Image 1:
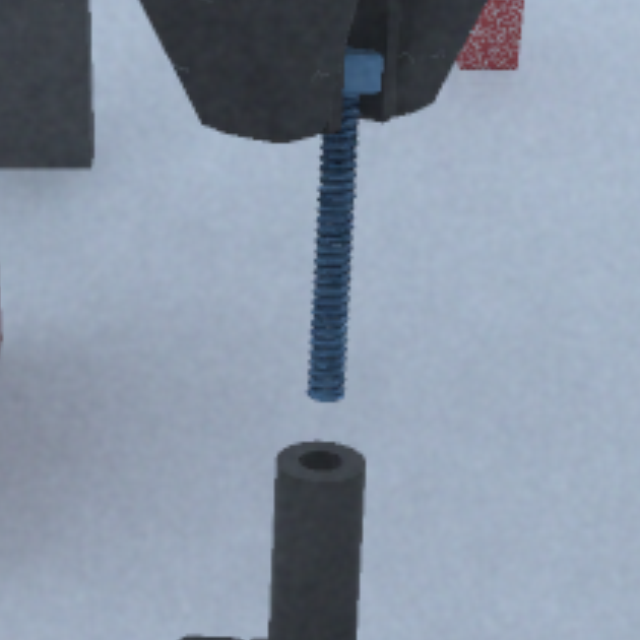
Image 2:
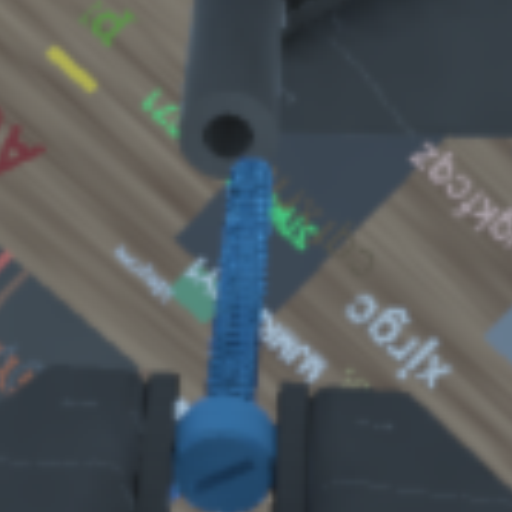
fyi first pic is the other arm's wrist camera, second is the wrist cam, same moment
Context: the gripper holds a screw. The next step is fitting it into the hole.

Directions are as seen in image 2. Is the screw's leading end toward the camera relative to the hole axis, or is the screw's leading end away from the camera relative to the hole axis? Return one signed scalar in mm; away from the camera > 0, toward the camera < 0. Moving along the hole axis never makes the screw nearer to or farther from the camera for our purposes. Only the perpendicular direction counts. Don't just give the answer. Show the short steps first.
Image 2: tip at [251, 175], hole at [228, 136]
Image 1: tip at [325, 396], hole at [321, 460]
Let g be the gap along the axis, d the offset away from image 2's camera, and s the offset to the right in image 2
s ≈ 1.8 mm
In image 2 it looks 2.4 mm out along the axis: 0.55 g + 0.83 d - 0.01 s = 2.4
In image 1 it looks 4.8 mm out along the axis: 0.9 g + 0.24 d - 0.36 s = 4.8
Solving: g = 6.4 mm, d = -1.3 mm
Final answer: -1.3

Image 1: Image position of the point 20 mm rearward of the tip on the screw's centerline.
[339, 139]

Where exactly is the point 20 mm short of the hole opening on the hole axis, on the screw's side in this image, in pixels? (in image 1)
[333, 215]

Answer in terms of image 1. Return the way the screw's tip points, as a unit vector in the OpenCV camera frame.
[-0.05, 0.99, 0.12]

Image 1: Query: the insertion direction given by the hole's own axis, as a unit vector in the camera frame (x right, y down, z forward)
[-0.05, 0.99, 0.15]

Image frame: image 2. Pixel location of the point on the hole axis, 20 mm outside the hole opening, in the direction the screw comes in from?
[213, 328]

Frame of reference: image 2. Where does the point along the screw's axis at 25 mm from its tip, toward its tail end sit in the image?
[224, 453]

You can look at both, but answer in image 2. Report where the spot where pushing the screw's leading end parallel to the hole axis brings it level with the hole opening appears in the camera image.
[254, 121]

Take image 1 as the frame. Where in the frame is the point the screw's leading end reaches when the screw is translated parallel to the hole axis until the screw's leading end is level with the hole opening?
[321, 473]

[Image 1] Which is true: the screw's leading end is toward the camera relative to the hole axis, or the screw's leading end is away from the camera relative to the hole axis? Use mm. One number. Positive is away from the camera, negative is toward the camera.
-2.3

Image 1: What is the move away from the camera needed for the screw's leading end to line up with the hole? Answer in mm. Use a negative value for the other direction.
2.3
